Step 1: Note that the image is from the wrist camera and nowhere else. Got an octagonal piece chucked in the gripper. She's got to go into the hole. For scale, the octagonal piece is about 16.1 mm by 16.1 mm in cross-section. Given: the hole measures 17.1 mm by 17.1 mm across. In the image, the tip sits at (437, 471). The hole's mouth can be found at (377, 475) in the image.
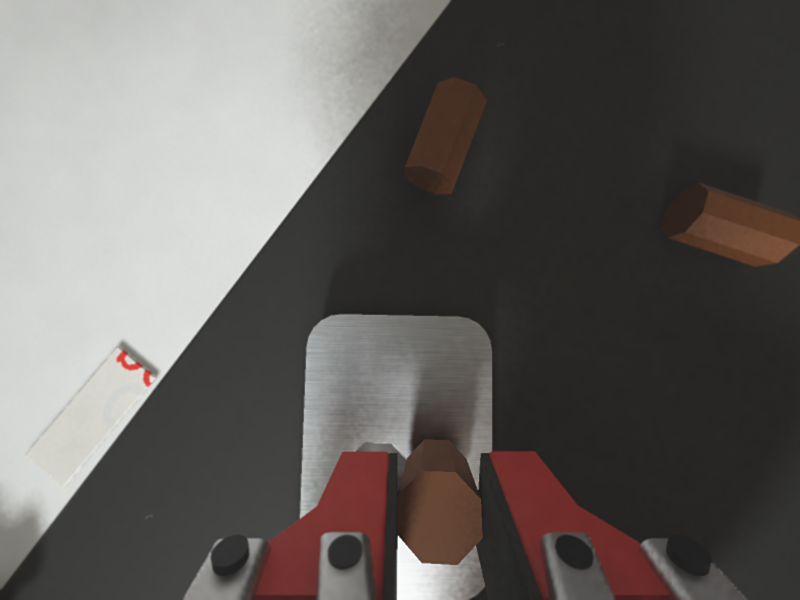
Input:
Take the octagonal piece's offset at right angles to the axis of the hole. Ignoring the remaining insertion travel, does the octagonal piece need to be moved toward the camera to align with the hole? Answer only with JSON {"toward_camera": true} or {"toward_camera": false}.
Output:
{"toward_camera": false}

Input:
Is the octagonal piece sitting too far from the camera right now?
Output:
No

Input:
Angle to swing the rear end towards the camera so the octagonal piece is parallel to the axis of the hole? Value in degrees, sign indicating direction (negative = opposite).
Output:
-7

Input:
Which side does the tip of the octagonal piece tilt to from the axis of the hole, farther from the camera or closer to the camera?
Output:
farther

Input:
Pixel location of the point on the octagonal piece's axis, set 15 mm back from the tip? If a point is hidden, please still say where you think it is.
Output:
(437, 490)

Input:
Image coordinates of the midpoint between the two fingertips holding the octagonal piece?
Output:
(437, 497)

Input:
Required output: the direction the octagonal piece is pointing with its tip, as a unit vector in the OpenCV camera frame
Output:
[0.09, 0.18, 0.98]

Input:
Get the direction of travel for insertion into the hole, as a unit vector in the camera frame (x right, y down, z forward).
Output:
[-0.01, 0.07, 1.00]

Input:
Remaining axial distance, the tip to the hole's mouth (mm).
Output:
3.3 mm

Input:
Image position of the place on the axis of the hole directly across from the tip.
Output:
(377, 480)

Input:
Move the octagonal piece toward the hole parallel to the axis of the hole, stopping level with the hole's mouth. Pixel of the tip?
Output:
(435, 466)
